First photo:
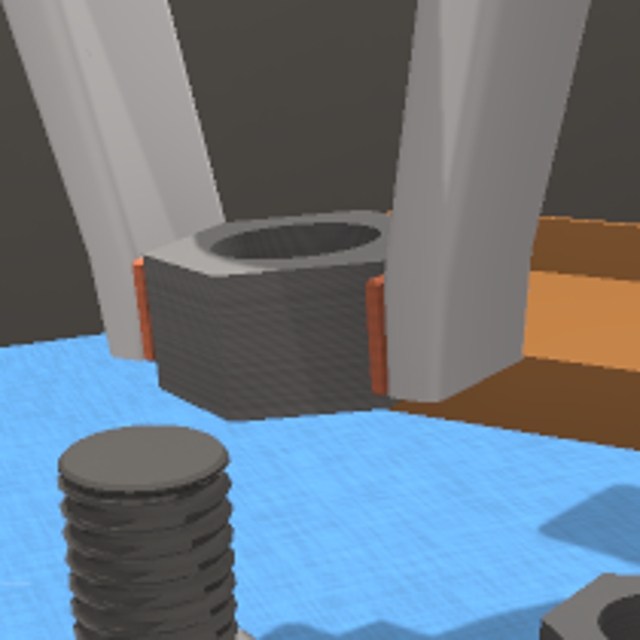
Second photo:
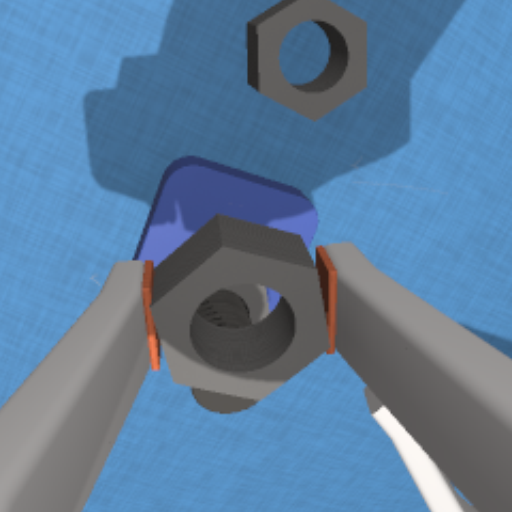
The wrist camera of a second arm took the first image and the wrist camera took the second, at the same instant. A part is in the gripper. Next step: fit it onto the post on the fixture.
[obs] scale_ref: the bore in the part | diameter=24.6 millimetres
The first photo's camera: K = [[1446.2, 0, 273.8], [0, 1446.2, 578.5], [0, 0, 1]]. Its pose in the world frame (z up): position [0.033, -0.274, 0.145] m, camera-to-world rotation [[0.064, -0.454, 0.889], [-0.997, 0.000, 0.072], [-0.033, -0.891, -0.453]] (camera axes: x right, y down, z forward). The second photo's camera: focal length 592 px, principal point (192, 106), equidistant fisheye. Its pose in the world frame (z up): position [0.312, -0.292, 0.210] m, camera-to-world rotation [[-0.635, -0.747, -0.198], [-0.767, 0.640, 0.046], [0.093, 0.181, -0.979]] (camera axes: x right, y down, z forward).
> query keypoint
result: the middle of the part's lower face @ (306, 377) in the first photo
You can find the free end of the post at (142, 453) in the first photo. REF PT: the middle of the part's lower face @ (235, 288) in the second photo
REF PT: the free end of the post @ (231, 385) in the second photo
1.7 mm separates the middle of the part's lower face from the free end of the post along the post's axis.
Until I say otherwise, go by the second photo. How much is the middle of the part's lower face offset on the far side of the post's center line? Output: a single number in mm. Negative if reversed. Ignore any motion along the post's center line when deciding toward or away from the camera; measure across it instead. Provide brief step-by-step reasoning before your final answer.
The second photo: leading end at (235, 288), post at (231, 385)
The first photo: leading end at (306, 377), post at (142, 453)
Let g be the gap along the axis, d the offset away from the second photo's camera, and s the offset to the right in the second photo
s ≈ 8.6 mm
In the second photo it looks -24.3 mm out along the axis: 0.62 g + 0.78 d - 0.03 s = -24.3
In the first photo it looks 9.5 mm out along the axis: 0.93 g - 0.3 d - 0.21 s = 9.5
Solving: g = 1.8 mm, d = -32.2 mm
Answer: -32.2
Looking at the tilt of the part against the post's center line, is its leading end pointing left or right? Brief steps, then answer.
Leading end at (235, 288)
20 mm back along its center line: (243, 329)
If it were straight, that would be at (249, 328)
The difference has a component of 6.4 px left
At about 4.34 px/mm, that's 6.4 / 4.34 = 1.5 mm
Its back end leans asin(1.5 / 20) = 4° that way, so its leading end points right
Answer: right
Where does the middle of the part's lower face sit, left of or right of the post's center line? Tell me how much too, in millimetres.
right, 8.6 mm
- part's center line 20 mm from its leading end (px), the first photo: (295, 243)
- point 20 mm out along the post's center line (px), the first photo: (131, 309)
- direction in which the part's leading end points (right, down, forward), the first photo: [0.09, 0.91, 0.41]
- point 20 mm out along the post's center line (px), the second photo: (242, 429)
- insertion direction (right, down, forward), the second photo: [-0.09, -0.18, 0.98]
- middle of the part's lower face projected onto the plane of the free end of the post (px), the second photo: (234, 286)
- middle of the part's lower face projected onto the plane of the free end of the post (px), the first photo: (307, 388)
